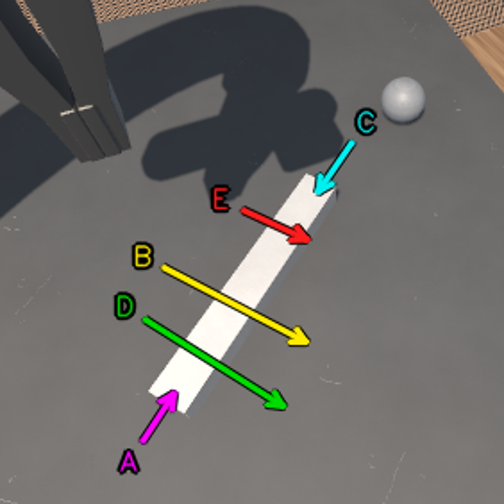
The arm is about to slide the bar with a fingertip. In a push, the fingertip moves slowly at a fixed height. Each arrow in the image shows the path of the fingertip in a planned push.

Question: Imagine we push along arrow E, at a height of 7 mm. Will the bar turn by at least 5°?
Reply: Yes
